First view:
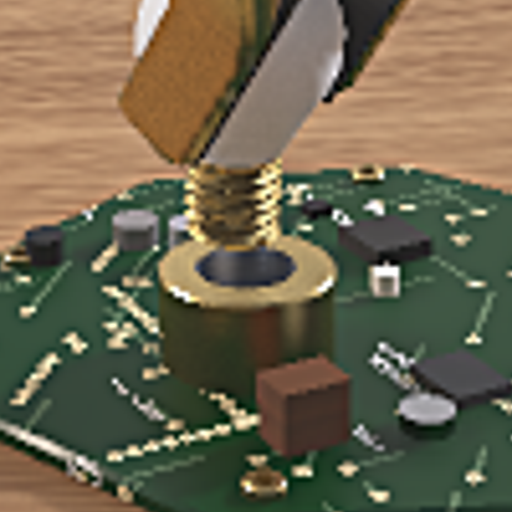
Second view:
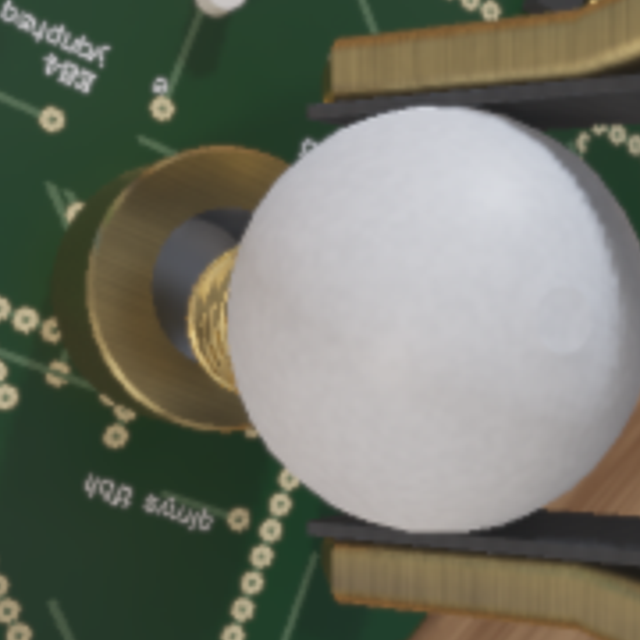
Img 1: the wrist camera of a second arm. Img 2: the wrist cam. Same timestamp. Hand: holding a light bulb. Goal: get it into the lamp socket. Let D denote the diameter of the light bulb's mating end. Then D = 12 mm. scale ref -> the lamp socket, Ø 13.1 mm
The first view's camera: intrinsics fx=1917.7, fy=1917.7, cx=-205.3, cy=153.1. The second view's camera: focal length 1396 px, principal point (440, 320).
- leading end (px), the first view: (232, 230)
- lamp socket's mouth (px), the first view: (245, 266)
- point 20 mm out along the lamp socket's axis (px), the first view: (242, 125)
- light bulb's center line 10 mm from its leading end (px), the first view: (234, 161)
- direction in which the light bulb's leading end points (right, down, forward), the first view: [0.07, 0.91, 0.42]
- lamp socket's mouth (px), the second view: (231, 288)
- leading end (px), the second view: (257, 319)
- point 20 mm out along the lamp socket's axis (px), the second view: (328, 282)
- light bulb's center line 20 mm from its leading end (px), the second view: (383, 319)
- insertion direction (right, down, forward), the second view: [-0.46, 0.00, 0.89]
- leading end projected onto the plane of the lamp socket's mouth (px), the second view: (231, 319)
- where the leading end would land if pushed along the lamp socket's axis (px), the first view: (233, 273)

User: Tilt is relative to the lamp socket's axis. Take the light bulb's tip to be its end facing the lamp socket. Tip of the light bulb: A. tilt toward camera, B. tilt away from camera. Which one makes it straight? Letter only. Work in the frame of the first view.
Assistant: A

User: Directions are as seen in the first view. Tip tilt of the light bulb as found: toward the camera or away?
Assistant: As found, the tip is tilted 2° away from the camera.

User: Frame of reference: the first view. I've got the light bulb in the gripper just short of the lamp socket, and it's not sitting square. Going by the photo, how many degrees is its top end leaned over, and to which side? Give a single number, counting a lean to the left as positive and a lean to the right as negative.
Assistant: -3°

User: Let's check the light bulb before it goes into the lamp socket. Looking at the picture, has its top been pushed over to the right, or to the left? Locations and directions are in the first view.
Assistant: Right

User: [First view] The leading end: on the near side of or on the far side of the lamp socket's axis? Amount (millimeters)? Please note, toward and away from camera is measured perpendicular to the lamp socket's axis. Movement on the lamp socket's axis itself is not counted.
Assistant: 1.9 mm to the near side

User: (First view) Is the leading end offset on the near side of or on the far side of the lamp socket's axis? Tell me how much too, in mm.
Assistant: 1.9 mm to the near side

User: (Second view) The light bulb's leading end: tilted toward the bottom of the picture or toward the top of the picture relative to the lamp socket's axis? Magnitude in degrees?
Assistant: 0 degrees
